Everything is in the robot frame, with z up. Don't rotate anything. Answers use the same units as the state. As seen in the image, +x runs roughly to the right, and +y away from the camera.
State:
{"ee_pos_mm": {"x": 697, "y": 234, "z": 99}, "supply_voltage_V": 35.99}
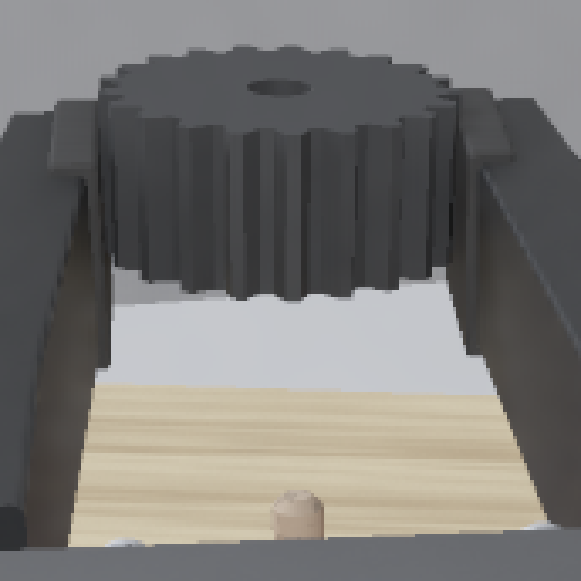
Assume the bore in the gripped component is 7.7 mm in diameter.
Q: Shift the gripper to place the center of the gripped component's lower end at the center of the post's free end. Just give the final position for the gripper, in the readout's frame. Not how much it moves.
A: {"x": 698, "y": 232, "z": 67}
